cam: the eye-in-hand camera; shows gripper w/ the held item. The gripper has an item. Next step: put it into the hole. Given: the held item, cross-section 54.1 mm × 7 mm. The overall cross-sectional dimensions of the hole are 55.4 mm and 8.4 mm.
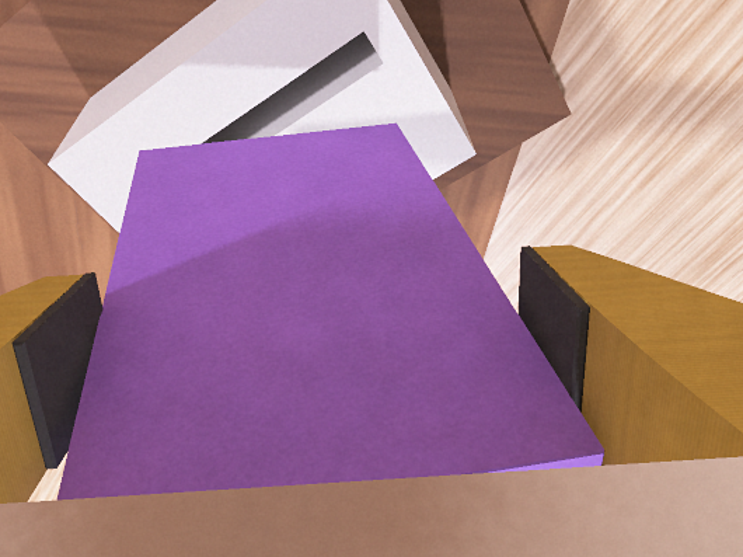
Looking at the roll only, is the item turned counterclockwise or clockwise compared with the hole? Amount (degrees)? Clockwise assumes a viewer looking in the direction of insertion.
clockwise, 30.7 degrees

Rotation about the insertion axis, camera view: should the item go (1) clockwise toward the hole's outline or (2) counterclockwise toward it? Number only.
2

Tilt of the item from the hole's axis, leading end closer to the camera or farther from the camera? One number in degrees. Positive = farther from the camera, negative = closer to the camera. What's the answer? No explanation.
5.7

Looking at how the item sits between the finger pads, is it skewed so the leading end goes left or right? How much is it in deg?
left, 6.9 degrees

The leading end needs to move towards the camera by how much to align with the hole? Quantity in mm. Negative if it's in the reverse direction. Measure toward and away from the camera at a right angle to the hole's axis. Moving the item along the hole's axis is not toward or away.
-0.4

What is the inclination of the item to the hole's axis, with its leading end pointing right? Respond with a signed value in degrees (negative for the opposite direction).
-6.1

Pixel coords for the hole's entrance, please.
(274, 114)

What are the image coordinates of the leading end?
(272, 152)

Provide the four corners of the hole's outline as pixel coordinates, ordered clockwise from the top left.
(173, 162), (363, 31), (383, 63), (196, 187)

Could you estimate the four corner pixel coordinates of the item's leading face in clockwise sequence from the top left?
(139, 150), (396, 122), (396, 153), (147, 181)

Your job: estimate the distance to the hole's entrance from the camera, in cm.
17.1 cm

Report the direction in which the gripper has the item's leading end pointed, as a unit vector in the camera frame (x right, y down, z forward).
[-0.16, -0.58, 0.80]

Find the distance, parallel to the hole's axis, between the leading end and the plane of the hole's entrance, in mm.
20.2 mm

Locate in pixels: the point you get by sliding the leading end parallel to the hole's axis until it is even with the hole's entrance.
(276, 113)

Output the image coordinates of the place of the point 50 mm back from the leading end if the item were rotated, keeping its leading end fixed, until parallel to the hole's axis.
(256, 294)

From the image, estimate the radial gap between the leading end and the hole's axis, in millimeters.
0.6 mm
